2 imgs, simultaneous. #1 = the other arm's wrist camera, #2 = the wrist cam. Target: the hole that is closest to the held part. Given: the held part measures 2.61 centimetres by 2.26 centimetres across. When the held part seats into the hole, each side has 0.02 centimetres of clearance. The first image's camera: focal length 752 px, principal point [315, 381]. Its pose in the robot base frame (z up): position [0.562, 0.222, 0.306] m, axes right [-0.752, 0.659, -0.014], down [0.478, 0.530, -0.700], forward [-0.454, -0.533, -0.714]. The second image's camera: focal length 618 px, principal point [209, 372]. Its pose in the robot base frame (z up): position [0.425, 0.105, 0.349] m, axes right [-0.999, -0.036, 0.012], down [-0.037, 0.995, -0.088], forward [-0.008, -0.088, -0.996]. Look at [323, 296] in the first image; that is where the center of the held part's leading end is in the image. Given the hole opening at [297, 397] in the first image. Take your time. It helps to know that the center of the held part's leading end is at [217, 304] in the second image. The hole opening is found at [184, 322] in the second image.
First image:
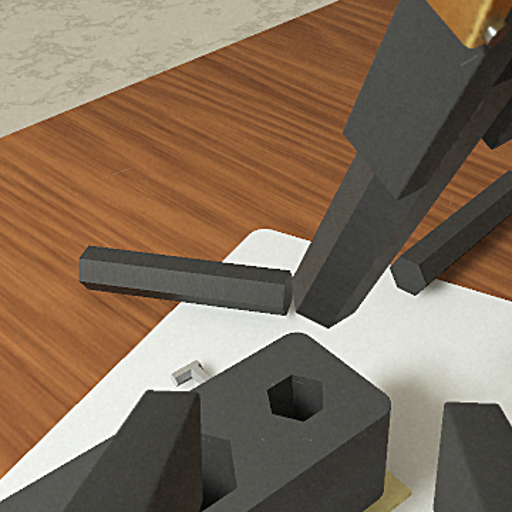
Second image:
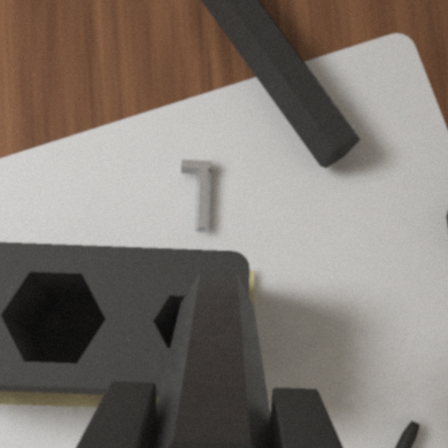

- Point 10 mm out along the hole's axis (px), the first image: [296, 379]
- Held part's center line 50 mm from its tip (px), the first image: [370, 220]
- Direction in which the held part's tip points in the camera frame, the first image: [-0.28, 0.37, 0.89]
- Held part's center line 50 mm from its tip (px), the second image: [215, 354]
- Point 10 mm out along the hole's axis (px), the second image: [183, 318]
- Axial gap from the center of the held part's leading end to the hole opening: 44.8 mm
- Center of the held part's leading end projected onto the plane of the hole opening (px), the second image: [214, 325]
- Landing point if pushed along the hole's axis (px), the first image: [323, 382]
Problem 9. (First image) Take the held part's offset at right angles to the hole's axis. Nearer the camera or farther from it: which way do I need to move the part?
Nearer the camera.
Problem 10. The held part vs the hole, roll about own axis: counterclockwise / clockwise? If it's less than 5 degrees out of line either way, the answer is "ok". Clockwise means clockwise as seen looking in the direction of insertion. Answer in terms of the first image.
ok
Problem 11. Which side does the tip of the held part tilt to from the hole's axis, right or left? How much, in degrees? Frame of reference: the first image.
Left, 16 degrees
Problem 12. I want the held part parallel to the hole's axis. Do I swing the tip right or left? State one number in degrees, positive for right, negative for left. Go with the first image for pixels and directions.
16
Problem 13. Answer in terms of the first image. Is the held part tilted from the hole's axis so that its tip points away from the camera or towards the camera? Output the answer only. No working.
Away
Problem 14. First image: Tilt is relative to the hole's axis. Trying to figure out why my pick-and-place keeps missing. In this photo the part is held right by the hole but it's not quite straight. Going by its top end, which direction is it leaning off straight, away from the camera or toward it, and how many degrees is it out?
Toward the camera, 22°
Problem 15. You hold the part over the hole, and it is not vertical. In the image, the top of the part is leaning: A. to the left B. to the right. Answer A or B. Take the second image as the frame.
A
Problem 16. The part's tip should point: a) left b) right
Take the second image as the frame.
a
